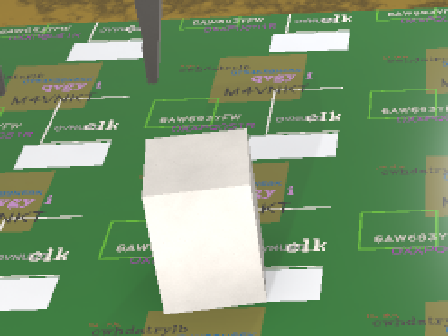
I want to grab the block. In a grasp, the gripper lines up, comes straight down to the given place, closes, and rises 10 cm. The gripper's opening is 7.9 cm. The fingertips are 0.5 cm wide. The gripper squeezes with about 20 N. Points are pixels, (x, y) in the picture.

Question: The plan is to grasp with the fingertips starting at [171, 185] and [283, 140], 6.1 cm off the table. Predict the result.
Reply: A finger hits the block on the way in.
